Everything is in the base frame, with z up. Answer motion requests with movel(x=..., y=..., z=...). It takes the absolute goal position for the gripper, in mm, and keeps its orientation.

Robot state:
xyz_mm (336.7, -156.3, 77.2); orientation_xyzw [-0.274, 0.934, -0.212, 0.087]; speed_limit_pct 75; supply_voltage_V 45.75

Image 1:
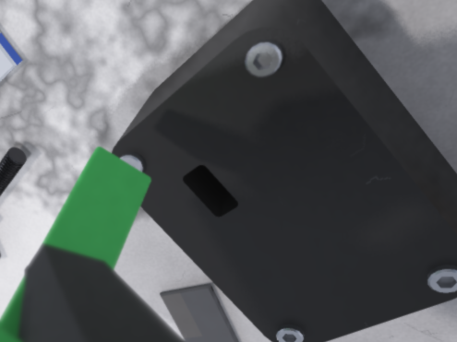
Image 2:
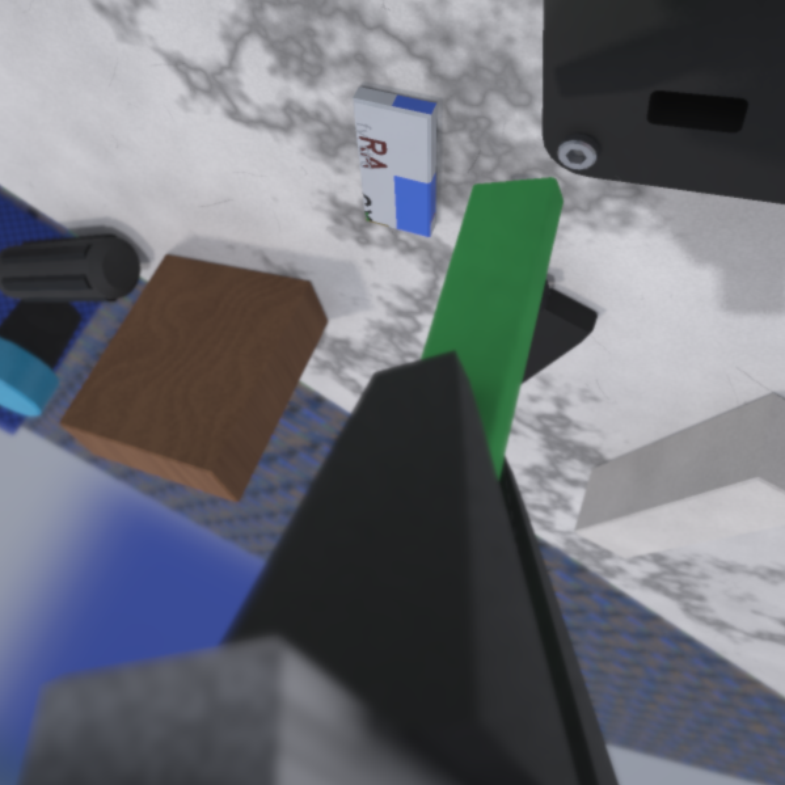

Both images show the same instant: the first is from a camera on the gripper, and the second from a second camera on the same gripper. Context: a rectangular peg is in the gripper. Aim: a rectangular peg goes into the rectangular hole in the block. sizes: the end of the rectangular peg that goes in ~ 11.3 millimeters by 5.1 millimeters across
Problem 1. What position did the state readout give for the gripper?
(336.7, -156.3, 77.2)
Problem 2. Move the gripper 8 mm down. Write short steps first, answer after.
Now at (336.7, -156.3, 77.2)
Move by (0.0, 0.0, -8.0)
x: 336.7 + 0.0 = 336.7
y: -156.3 + 0.0 = -156.3
z: 77.2 - 8.0 = 69.2
Final answer: movel(x=336.7, y=-156.3, z=69.2)
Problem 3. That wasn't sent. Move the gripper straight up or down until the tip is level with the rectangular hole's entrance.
movel(x=336.7, y=-156.3, z=59.7)
